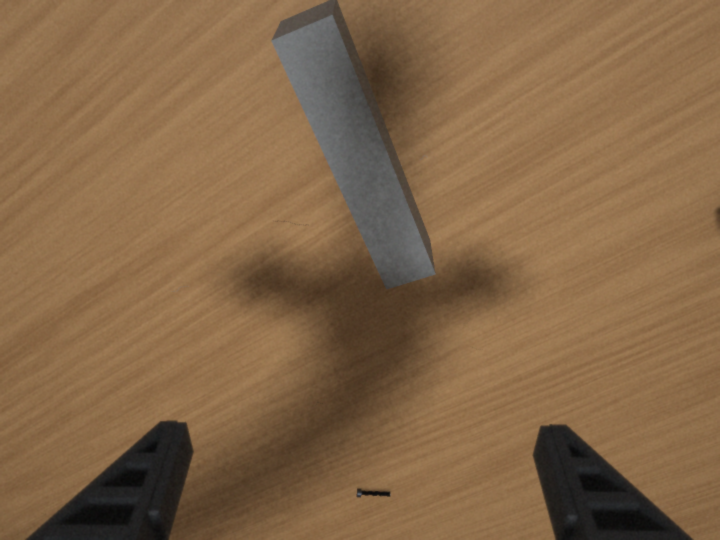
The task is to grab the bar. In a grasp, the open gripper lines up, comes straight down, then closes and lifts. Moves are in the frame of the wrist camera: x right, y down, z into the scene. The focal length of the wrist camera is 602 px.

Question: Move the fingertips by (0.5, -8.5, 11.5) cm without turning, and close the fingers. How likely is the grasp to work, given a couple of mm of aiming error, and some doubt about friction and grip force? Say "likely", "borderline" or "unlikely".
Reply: borderline
